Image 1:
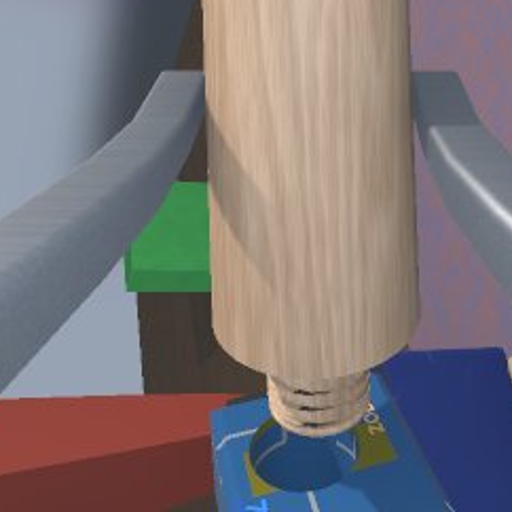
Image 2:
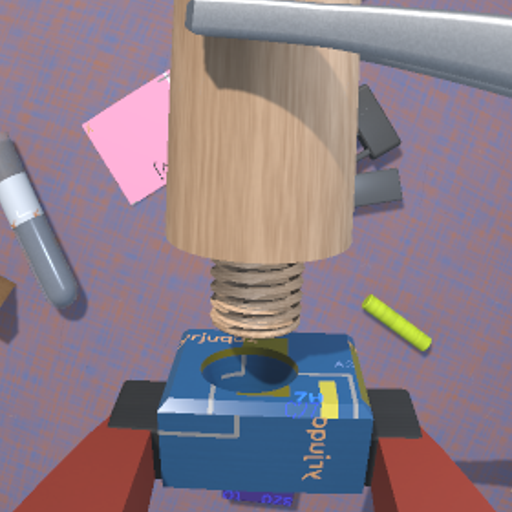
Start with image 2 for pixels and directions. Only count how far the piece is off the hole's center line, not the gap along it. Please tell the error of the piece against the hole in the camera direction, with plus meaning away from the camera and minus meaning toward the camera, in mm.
+2.4 mm
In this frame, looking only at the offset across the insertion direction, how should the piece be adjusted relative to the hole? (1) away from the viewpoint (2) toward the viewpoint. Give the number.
2
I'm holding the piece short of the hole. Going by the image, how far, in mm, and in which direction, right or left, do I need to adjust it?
0.9 mm, left
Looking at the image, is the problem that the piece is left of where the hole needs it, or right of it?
It's right of it.
